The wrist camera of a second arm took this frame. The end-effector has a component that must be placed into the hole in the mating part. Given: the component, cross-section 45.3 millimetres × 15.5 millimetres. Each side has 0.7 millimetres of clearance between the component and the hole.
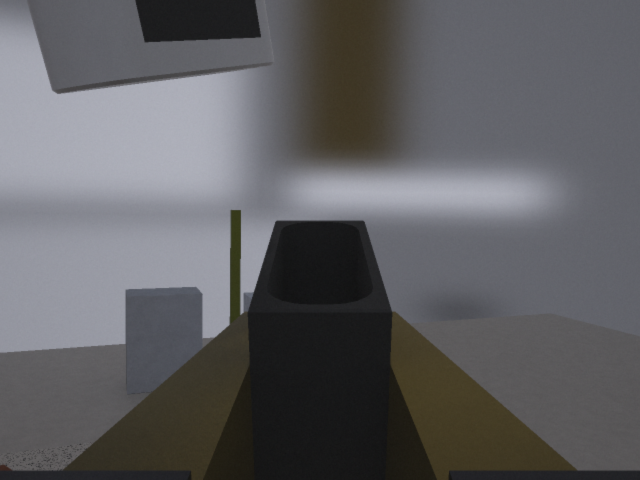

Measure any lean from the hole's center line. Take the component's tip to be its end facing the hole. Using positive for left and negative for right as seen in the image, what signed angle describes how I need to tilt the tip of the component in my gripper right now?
8.0°
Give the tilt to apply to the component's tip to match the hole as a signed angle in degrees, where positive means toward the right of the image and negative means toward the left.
-8.0°
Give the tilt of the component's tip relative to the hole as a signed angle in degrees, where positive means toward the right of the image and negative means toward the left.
+8.0°
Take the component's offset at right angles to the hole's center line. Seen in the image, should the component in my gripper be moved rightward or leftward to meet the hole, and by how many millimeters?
Rightward, 23.5 mm
